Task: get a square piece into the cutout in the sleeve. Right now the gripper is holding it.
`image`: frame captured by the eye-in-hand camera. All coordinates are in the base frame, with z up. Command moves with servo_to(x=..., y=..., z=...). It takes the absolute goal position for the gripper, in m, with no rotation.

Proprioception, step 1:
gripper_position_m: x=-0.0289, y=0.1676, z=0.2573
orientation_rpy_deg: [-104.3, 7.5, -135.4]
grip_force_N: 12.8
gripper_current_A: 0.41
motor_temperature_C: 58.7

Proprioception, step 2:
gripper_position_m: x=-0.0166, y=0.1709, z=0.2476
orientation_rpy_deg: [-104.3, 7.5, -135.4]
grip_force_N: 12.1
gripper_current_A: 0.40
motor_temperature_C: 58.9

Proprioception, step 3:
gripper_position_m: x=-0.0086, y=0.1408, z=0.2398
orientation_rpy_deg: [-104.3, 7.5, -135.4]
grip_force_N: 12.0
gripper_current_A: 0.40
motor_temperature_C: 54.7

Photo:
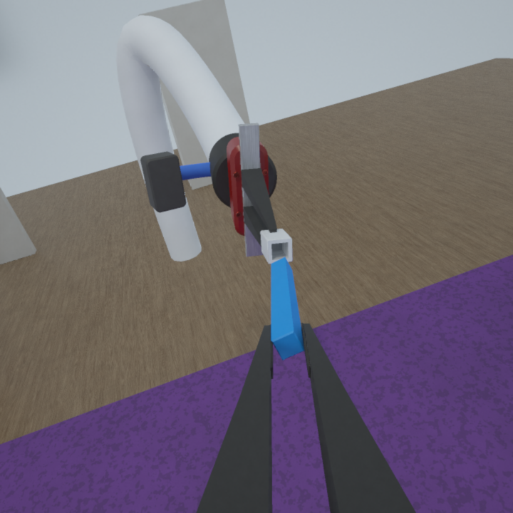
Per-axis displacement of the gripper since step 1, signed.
x=0.0203, y=-0.0268, z=-0.0175
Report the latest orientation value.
[-104.3, 7.5, -135.4]
